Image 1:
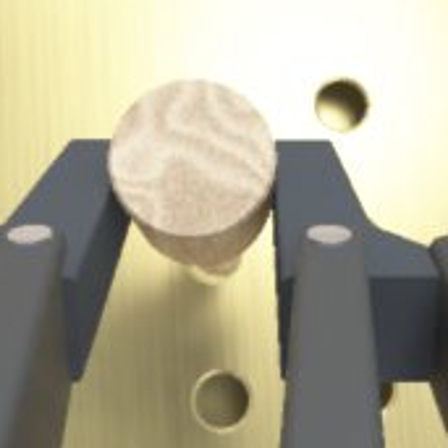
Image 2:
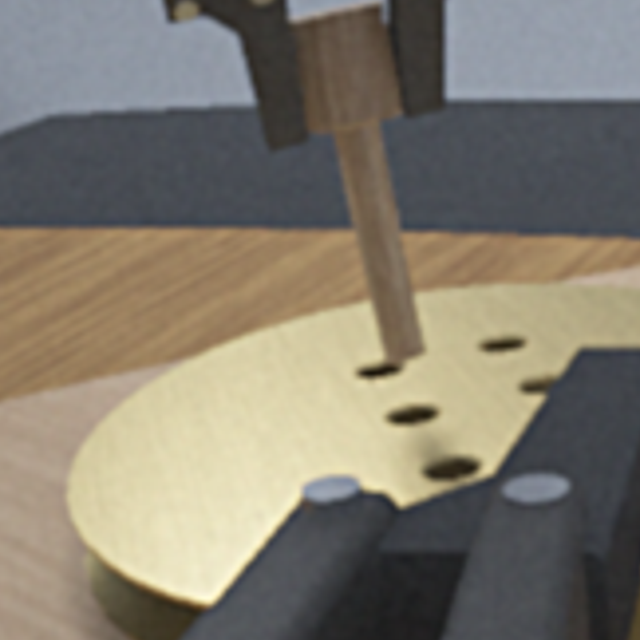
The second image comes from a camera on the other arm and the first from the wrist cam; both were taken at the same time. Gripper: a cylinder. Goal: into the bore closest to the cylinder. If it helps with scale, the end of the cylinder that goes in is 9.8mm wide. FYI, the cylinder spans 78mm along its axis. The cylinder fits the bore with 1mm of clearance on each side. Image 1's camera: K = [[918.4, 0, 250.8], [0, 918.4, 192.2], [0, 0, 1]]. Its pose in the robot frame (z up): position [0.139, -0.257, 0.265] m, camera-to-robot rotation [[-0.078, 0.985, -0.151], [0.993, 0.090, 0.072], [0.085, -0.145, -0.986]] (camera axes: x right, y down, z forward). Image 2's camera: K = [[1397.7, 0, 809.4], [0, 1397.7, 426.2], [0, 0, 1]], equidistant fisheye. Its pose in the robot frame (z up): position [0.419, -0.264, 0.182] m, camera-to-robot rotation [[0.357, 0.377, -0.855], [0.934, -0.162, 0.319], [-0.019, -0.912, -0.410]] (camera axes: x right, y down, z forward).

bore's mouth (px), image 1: (212, 253)
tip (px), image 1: (215, 252)
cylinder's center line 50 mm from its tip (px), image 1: (203, 202)
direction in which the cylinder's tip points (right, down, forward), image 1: [0.00, 0.22, 0.98]
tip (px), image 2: (405, 355)
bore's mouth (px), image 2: (412, 414)
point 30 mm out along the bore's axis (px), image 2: (395, 289)
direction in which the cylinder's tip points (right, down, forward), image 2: [0.13, 0.92, 0.38]
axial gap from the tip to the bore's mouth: 1.46 cm
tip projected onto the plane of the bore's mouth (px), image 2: (413, 415)
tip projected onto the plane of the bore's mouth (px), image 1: (212, 257)
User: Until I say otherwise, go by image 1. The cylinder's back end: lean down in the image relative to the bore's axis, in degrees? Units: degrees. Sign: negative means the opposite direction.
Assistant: -4
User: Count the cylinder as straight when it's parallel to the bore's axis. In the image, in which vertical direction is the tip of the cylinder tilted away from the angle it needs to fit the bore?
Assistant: Down
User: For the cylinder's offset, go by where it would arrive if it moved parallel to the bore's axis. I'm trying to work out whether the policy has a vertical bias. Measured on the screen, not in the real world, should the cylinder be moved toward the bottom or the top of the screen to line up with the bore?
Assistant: Top
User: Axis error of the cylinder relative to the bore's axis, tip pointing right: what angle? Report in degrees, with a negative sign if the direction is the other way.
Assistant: 5
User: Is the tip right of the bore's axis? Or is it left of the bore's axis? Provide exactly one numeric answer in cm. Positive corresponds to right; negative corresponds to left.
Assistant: 0.01
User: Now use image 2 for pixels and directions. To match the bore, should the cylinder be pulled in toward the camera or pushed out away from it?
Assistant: Pushed out
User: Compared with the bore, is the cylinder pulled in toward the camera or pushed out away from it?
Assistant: Pulled in
